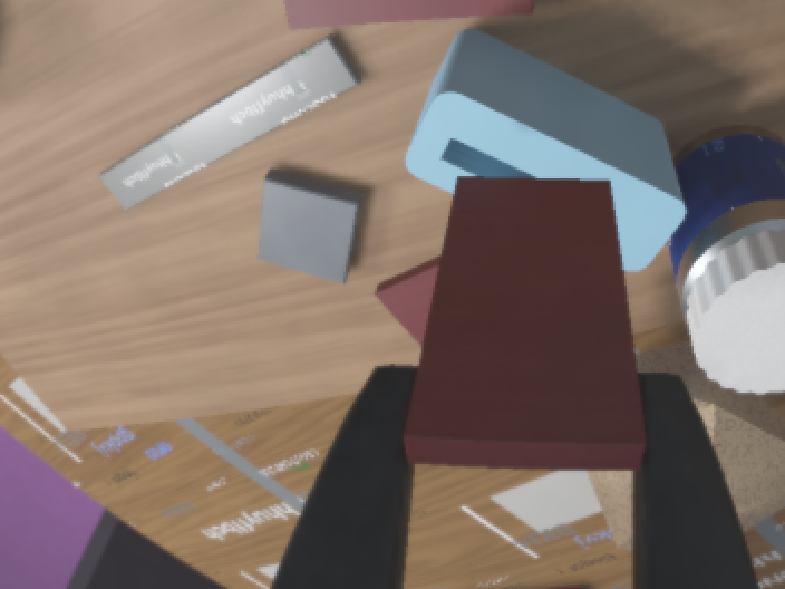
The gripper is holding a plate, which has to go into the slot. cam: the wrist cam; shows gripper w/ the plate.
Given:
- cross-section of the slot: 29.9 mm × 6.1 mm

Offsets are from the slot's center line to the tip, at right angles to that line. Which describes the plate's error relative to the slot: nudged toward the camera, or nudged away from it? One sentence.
It's nudged toward the camera.
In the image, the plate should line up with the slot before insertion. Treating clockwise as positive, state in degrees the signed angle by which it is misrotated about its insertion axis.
-27°
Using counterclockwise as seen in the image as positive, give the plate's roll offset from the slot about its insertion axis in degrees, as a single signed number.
27
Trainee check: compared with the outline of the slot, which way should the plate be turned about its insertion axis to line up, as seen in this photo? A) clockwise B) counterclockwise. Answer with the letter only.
A
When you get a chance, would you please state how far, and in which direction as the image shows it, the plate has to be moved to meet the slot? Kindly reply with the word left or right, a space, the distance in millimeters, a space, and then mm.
left 5.7 mm
